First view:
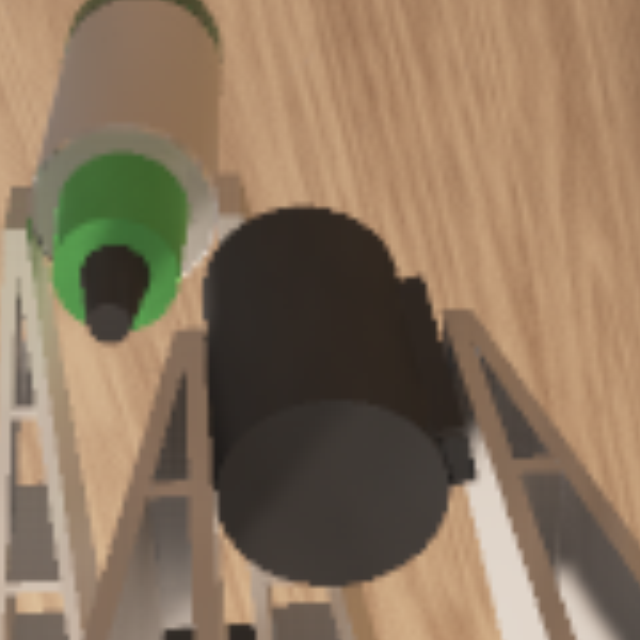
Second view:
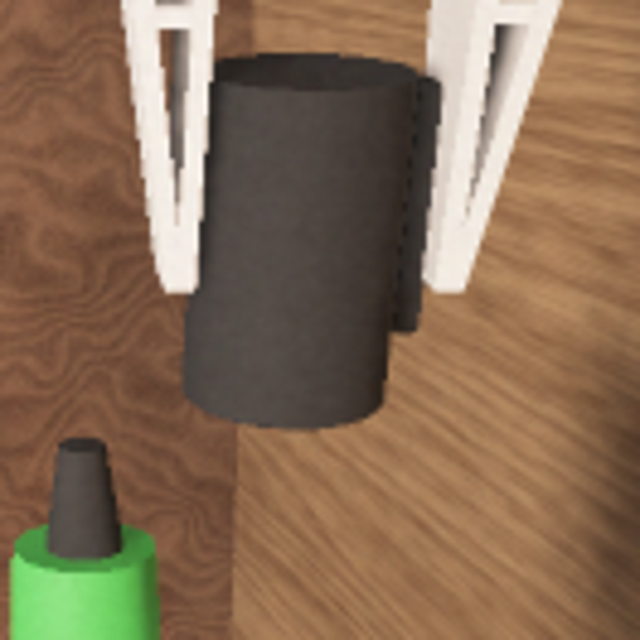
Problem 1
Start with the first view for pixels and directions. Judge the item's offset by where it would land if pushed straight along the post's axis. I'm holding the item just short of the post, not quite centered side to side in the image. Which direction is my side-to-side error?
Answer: Rightward.

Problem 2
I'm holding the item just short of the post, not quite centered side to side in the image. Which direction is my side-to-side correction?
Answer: Leftward.

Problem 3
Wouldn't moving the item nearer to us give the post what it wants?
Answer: No

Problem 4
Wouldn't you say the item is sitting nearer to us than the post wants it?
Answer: Yes

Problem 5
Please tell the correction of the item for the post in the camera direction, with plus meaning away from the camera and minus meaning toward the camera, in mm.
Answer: +6.5 mm

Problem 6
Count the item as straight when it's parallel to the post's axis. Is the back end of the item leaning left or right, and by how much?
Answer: Right, 3°

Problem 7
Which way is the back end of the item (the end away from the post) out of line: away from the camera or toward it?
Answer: Away from the camera

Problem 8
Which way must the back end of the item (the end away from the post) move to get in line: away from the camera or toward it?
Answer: Toward it

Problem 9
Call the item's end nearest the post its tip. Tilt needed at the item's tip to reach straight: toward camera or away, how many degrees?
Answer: Away, 5°
